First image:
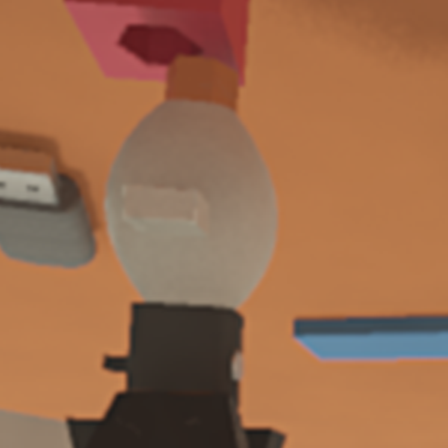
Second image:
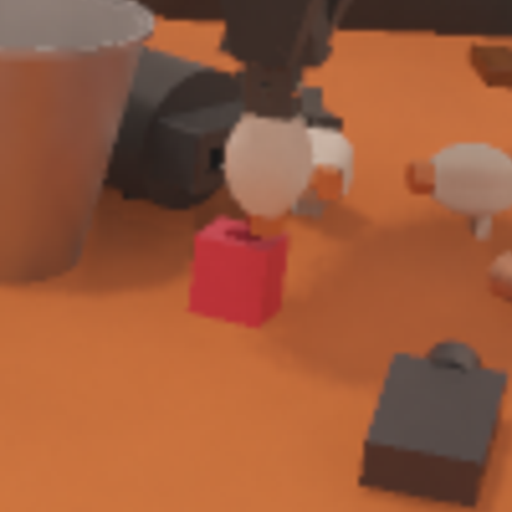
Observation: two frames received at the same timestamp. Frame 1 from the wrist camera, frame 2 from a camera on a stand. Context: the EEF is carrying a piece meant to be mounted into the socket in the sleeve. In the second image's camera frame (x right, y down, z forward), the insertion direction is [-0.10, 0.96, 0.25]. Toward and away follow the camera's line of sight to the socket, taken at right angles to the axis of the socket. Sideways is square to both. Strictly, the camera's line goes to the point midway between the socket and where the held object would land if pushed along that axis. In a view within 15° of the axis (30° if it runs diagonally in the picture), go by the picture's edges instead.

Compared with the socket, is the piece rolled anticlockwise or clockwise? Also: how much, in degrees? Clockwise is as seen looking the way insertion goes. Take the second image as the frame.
1° anticlockwise

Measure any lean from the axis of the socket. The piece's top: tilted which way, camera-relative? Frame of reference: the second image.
Toward the camera.

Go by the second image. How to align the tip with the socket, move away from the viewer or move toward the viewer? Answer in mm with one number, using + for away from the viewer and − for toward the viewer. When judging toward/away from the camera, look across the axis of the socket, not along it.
2

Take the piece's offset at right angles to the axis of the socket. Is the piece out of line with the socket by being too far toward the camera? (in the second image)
Yes
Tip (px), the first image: (203, 69)
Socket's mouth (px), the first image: (159, 47)
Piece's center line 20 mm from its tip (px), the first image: (193, 243)
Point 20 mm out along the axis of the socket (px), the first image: (146, 213)
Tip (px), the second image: (264, 230)
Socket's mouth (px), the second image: (243, 234)
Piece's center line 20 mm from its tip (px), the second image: (269, 144)
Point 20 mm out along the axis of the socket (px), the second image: (253, 145)
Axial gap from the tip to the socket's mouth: 2 mm
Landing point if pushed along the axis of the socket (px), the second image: (263, 239)
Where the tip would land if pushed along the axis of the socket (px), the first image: (204, 52)
